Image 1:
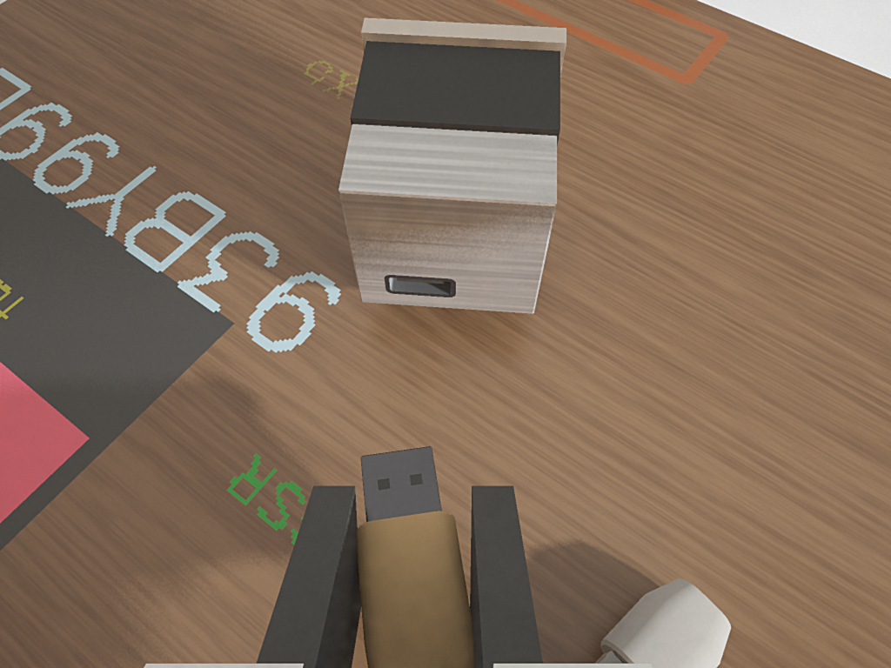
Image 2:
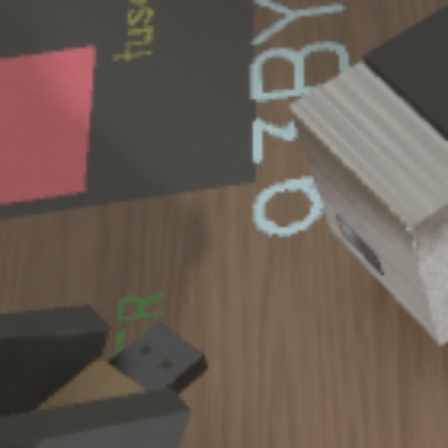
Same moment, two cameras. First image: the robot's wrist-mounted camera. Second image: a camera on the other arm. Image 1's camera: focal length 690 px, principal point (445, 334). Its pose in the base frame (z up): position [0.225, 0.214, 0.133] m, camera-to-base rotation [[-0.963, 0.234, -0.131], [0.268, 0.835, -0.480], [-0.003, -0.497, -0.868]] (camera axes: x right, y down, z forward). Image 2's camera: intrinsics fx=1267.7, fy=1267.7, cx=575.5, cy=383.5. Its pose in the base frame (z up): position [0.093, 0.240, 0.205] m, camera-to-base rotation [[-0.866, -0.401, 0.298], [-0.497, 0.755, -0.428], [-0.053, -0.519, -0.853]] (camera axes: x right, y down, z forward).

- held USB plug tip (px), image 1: (396, 456)
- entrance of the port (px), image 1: (420, 286)
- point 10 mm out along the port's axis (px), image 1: (415, 329)
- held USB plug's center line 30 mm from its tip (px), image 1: (420, 644)
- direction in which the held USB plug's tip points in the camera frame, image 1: [-0.15, -0.80, 0.58]
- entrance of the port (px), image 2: (359, 244)
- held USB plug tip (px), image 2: (183, 344)
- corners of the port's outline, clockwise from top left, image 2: (338, 217), (376, 256), (381, 272), (344, 233)
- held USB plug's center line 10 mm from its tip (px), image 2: (140, 380)
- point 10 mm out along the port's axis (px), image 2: (315, 273)
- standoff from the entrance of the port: 37.2 mm
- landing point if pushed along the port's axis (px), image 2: (355, 232)
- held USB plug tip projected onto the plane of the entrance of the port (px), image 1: (419, 275)
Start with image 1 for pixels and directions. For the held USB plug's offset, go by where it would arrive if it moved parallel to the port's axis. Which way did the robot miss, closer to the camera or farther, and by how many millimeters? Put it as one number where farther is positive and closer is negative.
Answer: -3.7 mm
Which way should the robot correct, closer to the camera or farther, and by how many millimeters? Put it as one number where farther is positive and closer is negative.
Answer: +3.7 mm
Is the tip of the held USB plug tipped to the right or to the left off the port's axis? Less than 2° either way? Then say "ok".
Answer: left
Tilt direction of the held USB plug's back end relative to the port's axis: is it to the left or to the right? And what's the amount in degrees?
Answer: right, 13°
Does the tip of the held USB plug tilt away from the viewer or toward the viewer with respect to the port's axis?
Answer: away
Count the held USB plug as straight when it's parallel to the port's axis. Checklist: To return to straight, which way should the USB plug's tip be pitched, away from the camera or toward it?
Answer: The tip should be pitched 8° toward the camera.
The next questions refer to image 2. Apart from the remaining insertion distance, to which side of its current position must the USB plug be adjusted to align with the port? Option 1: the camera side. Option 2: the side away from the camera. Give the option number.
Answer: 2
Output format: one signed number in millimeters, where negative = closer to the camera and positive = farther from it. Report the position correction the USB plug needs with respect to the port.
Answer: 2.9
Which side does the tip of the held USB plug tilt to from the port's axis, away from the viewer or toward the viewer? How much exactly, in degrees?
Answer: away, 13°
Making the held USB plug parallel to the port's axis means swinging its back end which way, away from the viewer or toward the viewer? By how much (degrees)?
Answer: away, 13°
